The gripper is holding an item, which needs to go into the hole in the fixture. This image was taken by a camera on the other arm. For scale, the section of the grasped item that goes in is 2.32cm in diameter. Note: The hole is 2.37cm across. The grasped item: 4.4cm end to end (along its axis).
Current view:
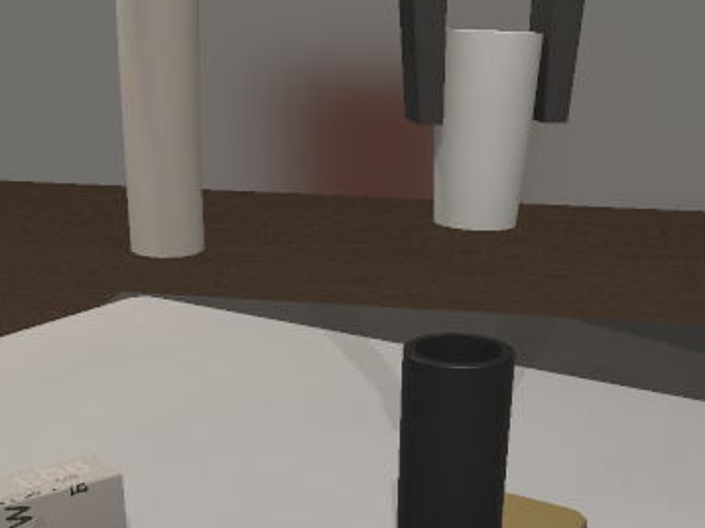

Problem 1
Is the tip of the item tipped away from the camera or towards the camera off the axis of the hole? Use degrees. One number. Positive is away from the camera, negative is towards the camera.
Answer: -0.4
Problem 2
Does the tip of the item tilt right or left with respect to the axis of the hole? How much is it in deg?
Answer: 1.2 degrees left
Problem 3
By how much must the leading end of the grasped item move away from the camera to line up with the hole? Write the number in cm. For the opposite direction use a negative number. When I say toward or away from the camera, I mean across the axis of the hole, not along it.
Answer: 0.07
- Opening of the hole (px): [458, 348]
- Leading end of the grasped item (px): [474, 222]
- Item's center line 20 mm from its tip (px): [481, 138]
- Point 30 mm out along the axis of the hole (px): [465, 234]
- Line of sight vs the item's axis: 79.9 degrees
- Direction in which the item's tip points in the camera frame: [-0.04, 0.92, 0.40]
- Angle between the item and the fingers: 2.2 degrees
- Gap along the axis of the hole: 3.31 cm
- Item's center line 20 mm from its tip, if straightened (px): [479, 138]
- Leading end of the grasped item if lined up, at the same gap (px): [466, 221]
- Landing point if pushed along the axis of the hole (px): [466, 350]
